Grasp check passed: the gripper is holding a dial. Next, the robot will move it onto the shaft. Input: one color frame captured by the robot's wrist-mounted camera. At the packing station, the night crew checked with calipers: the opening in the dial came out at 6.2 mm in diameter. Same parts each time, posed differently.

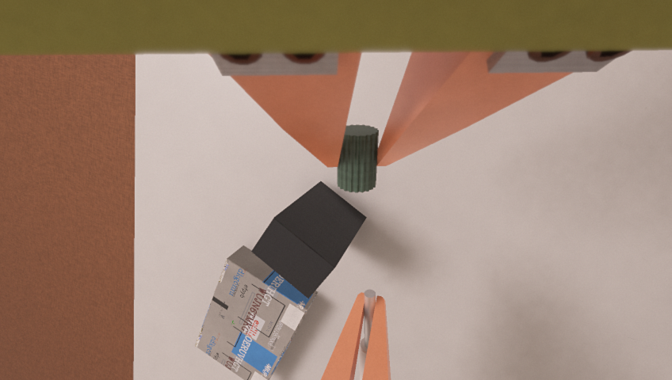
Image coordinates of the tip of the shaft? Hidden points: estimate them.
(369, 293)
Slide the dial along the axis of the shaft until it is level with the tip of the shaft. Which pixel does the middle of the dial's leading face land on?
(358, 296)
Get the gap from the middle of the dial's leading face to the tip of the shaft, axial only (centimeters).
6.18

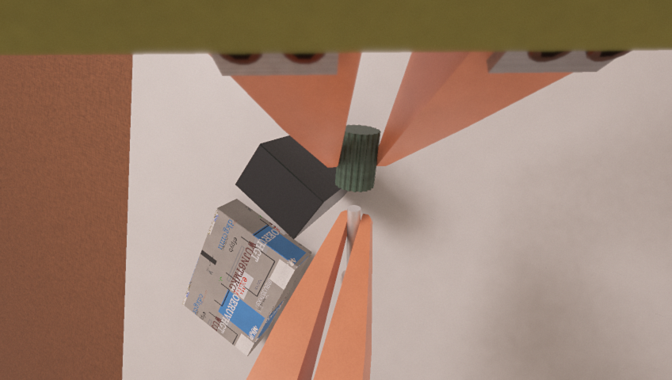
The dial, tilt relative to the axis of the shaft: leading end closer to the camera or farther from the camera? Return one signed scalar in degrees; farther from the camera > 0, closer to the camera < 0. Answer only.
-2.5
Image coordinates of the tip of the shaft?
(354, 208)
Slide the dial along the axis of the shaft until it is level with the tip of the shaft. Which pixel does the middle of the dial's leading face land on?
(354, 207)
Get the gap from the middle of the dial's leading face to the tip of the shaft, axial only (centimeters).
1.09

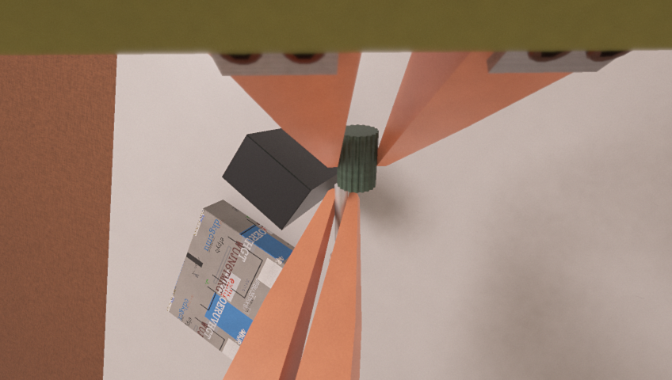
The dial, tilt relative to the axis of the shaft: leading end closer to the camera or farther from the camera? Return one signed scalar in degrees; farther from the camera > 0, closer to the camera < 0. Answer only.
+3.5
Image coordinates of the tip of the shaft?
(341, 185)
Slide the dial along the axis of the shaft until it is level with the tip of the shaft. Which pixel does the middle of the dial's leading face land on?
(356, 189)
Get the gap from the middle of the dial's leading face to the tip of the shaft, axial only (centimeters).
0.24

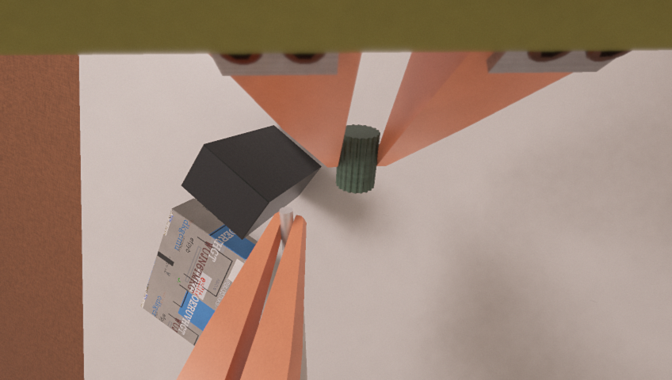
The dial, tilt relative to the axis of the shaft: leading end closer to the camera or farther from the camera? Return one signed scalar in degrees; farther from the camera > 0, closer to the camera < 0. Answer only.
+2.7
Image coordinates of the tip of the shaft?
(286, 210)
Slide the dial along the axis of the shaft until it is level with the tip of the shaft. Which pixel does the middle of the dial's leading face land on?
(354, 208)
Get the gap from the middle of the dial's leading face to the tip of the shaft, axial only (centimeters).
1.20

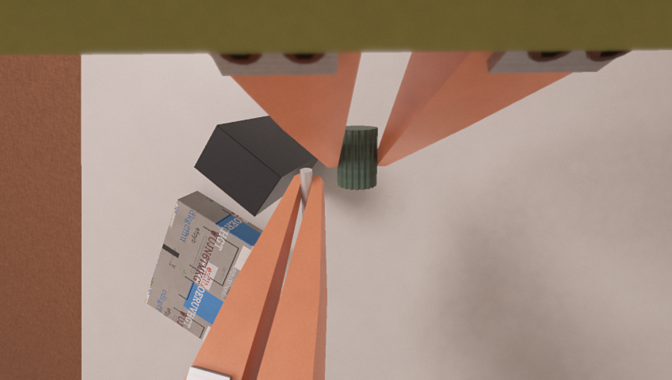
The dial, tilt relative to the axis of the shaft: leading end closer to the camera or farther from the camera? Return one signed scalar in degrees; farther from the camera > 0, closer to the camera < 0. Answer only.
-7.9
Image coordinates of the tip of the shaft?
(306, 170)
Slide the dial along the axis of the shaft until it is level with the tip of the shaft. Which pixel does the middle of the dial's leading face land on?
(356, 187)
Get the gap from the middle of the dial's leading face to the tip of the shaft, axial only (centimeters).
0.13

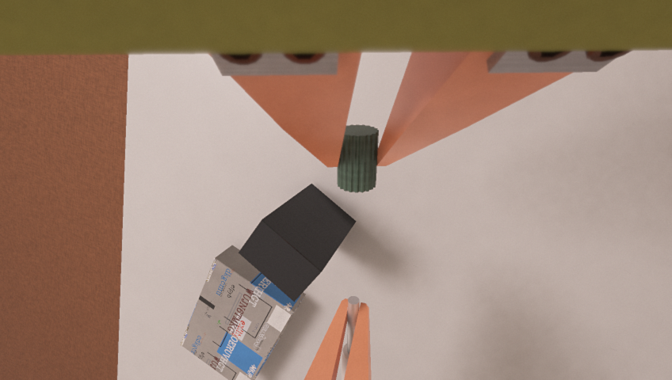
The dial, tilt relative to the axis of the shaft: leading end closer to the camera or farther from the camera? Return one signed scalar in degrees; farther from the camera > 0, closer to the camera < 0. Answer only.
0.0
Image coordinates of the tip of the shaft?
(353, 300)
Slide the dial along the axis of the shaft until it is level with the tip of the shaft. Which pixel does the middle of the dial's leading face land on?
(353, 300)
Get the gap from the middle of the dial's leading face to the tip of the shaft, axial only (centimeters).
6.45

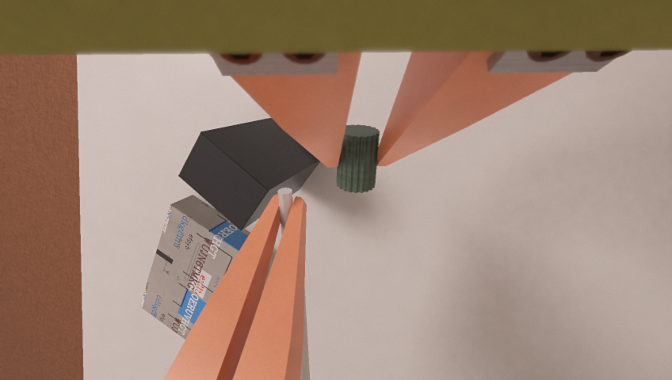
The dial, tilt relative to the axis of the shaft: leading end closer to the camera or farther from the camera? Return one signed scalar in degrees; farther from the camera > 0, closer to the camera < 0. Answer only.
+1.3
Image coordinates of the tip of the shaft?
(285, 190)
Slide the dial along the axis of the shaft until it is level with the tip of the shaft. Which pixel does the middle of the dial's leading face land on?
(355, 187)
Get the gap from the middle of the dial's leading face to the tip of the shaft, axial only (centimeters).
0.14

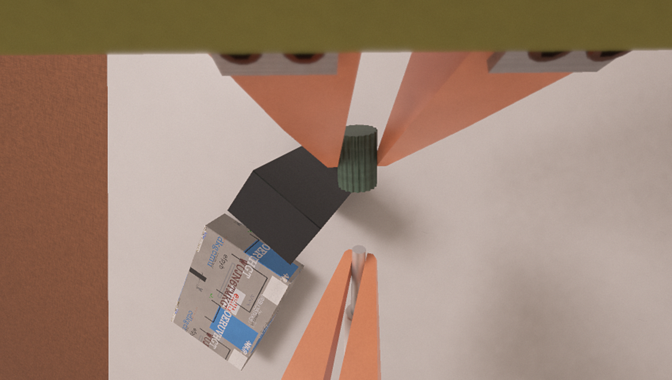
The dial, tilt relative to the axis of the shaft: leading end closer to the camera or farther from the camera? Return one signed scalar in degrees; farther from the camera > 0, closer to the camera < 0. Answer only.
-1.1
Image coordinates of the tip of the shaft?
(359, 249)
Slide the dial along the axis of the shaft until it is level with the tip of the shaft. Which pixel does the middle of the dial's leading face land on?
(356, 233)
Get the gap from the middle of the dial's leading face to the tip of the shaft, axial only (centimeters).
2.49
